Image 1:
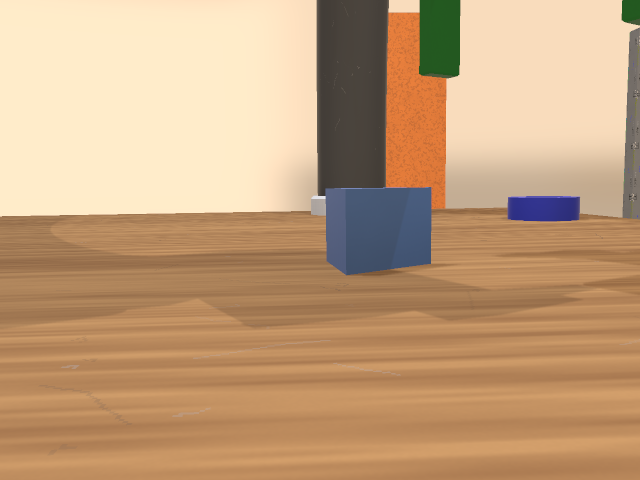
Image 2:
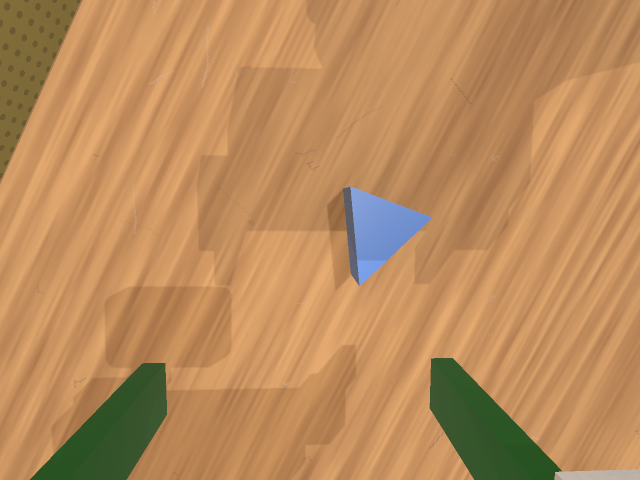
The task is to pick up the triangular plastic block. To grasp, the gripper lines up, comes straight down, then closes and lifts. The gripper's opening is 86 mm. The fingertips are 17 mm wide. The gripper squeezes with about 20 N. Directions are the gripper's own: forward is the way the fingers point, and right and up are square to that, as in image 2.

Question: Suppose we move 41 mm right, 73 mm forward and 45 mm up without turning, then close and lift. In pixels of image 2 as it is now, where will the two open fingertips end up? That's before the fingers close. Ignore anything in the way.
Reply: (294, 231) and (465, 231)

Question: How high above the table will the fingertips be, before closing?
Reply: 7 mm

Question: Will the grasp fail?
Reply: No.

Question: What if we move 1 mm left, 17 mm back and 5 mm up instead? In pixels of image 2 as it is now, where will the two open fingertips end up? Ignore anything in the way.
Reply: (143, 398) and (446, 392)
